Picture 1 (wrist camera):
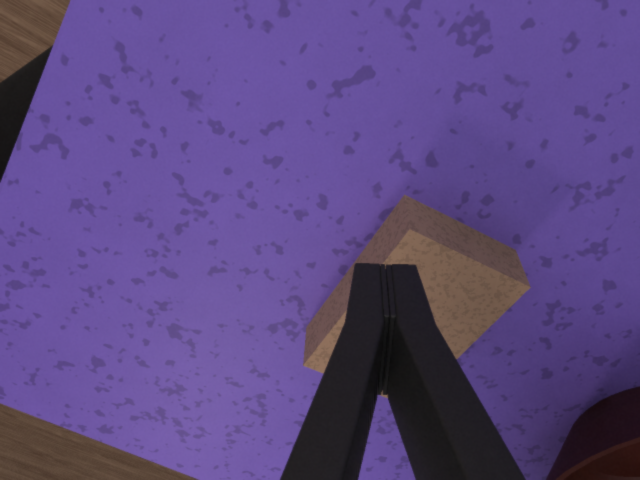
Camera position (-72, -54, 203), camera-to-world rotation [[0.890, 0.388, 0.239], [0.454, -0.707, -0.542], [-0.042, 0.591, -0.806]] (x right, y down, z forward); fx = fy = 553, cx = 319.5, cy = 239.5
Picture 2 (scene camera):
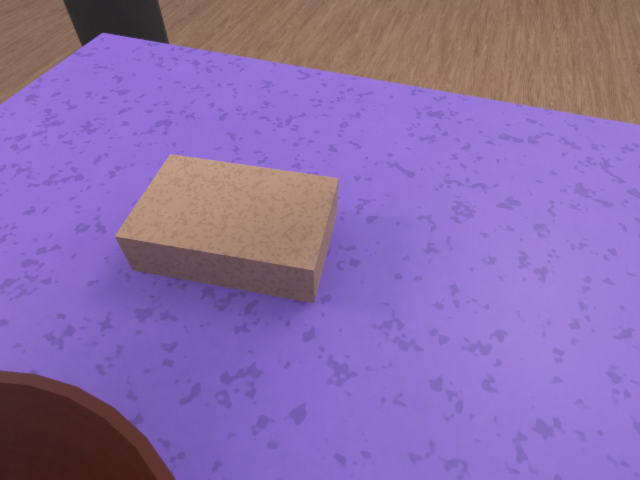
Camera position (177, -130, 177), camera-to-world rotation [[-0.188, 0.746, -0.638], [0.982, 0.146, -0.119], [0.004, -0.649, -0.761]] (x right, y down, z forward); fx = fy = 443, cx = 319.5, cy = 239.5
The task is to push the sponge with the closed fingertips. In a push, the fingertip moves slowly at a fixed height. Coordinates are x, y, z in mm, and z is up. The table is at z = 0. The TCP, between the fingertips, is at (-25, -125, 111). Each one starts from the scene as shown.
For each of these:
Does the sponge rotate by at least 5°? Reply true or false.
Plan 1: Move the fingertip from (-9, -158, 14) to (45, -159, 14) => true
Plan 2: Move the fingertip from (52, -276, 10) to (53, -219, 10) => true
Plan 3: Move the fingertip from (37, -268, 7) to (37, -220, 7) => false
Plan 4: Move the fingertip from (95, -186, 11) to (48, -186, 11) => true
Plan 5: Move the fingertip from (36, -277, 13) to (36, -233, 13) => false
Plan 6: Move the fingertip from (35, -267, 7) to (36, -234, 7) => false
